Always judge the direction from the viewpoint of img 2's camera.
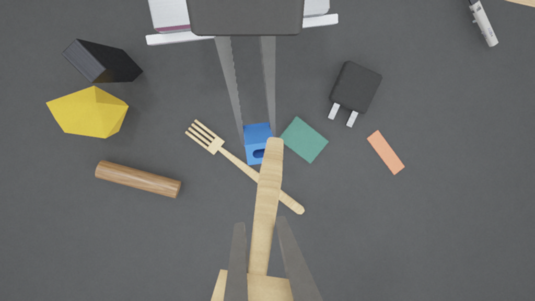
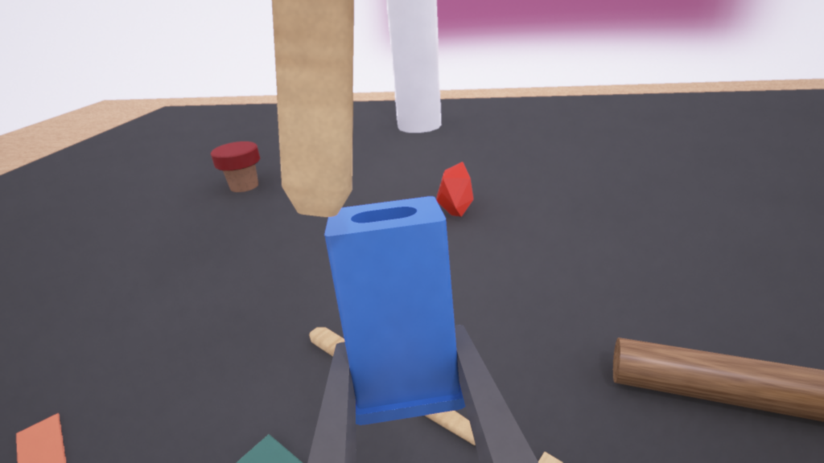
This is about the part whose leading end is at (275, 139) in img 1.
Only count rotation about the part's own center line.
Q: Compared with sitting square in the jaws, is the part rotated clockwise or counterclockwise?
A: clockwise
